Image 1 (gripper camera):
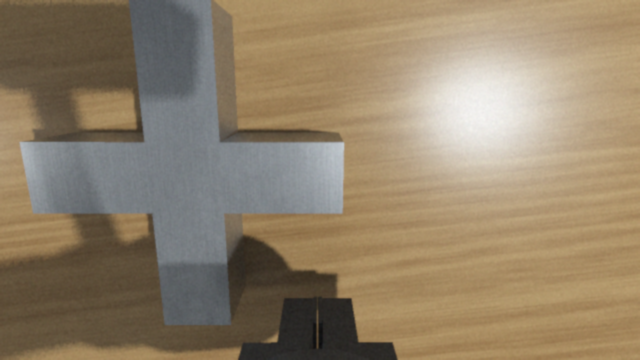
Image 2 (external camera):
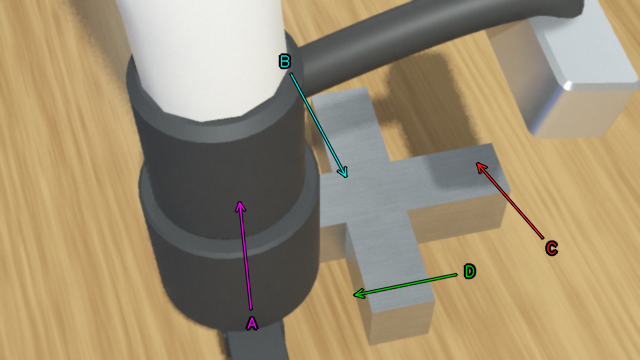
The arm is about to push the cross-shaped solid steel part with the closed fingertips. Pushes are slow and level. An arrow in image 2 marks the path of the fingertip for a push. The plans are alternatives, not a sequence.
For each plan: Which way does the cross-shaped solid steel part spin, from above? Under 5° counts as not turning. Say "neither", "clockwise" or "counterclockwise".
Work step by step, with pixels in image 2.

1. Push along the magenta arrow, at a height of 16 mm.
Center of mass: (367, 210)
Path: (251, 309) to (239, 202)
Looking along the push, its line passes 56 mm left of the center of mass.
Pushing on the left turns it clockwise.
Answer: clockwise

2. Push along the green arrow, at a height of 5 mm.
Center of mass: (367, 210)
Path: (456, 274) to (355, 295)
Looking along the push, its line passes 34 mm left of the center of mass.
Pushing on the left turns it clockwise.
Answer: clockwise
